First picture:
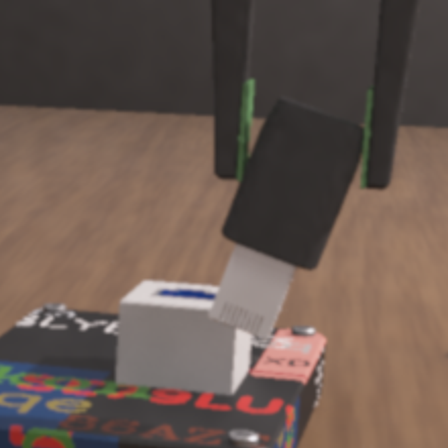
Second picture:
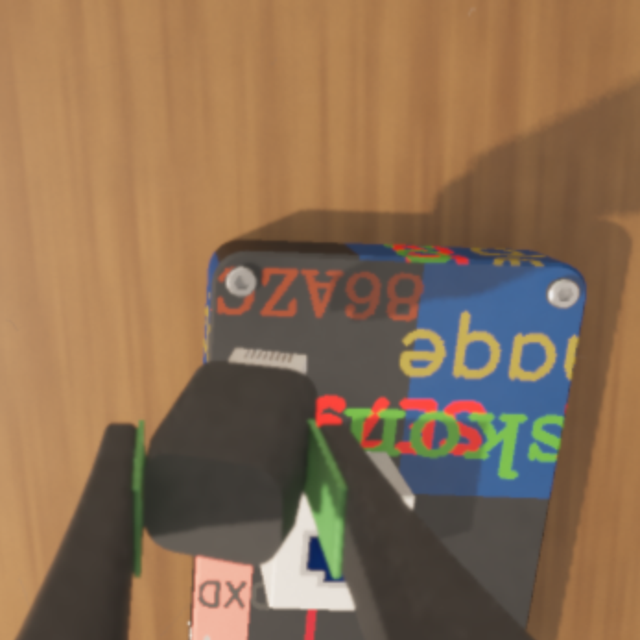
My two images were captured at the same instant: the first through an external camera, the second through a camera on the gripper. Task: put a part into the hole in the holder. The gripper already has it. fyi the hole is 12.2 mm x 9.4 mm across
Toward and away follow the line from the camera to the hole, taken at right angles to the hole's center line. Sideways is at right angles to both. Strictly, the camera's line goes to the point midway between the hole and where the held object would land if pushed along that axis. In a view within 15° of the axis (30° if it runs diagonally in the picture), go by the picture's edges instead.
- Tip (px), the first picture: [238, 326]
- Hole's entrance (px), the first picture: [188, 294]
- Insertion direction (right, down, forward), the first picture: [-0.03, 0.97, 0.24]
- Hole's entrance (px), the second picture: [341, 554]
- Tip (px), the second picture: [270, 370]
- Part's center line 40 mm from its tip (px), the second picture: [212, 503]
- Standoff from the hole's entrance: 2 mm
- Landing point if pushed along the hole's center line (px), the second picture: [268, 366]
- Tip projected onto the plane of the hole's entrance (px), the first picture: [238, 336]
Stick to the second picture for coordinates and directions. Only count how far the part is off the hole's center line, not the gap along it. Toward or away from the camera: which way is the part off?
Toward the camera
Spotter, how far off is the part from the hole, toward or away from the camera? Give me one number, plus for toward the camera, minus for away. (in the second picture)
+38 mm
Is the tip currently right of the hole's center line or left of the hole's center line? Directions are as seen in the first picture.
Right
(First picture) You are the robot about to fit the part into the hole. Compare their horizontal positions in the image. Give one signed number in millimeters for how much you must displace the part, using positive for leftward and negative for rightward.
+10 mm
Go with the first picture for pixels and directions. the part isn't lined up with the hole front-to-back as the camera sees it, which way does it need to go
back, away from the camera
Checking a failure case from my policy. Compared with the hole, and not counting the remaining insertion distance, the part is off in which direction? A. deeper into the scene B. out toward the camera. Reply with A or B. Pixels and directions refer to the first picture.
B
